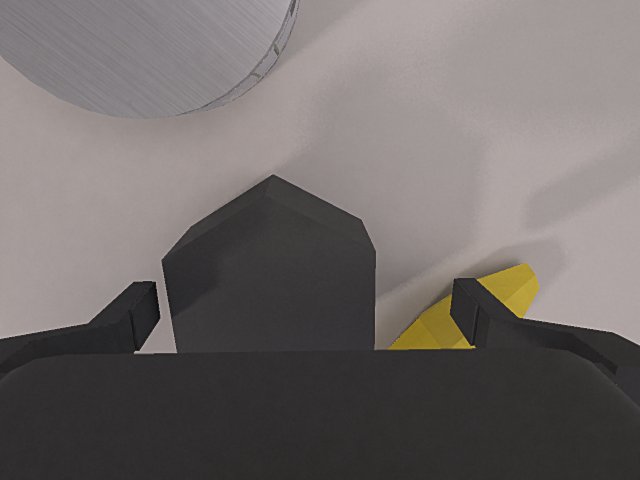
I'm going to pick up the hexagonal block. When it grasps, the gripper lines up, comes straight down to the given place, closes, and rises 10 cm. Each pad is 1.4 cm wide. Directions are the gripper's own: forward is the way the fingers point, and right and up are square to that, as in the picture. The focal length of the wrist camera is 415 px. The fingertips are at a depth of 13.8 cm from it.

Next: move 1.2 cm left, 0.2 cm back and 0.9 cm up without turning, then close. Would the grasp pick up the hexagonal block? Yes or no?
Yes

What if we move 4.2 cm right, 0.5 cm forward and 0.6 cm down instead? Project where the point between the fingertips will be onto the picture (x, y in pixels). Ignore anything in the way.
(425, 304)

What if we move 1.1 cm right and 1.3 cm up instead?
(340, 262)
